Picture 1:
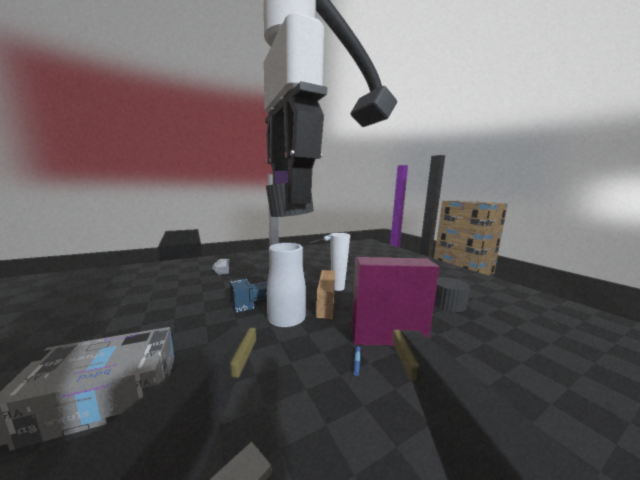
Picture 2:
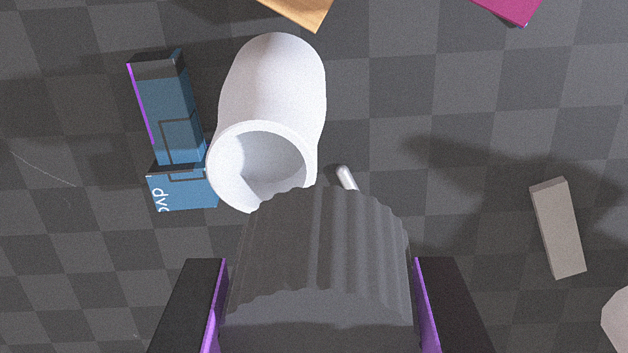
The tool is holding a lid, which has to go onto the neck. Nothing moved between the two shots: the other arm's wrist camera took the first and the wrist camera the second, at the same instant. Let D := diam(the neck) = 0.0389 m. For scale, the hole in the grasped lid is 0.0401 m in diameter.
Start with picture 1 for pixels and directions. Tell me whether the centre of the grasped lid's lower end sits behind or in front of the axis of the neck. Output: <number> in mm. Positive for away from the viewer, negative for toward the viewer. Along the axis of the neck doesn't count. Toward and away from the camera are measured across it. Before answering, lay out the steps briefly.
Picture 1: leading end at [292, 213], neck at [286, 246]
Picture 2: leading end at [324, 248], neck at [261, 171]
Let g be the gap along the axis, d the offset away from picture 1's camera, and s the offset to the right in picture 1
s ≈ 7.1 mm
In picture 1 it looks 35.3 mm out along the axis: 0.97 g + 0.25 d = 35.3
In picture 2 it looks 20.8 mm across the axis (right is positive): -1.0 d + 0.09 s = 20.8
Solving: g = 41.6 mm, d = -20.2 mm
Answer: -20.2
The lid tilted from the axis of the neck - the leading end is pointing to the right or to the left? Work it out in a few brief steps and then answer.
Leading end at [292, 213]
10 mm back along its center line: [291, 204]
If it were straight, that would be at [292, 203]
The difference has a component of 1.3 px to the left
At about 0.96 px/mm, that's 1.3 / 0.96 = 1.4 mm
Its rear end leans asin(1.4 / 10) = 8° that way, so its leading end points to the right
Answer: Right
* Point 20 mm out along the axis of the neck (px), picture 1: [285, 230]
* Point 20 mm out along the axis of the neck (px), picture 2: [254, 204]
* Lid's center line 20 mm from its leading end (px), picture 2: [320, 309]
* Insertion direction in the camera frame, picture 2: [0.00, -0.53, 0.85]
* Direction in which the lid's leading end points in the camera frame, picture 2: [0.06, -0.63, 0.77]
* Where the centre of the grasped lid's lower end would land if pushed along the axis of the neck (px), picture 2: [322, 169]
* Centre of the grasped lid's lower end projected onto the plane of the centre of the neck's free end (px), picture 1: [292, 251]
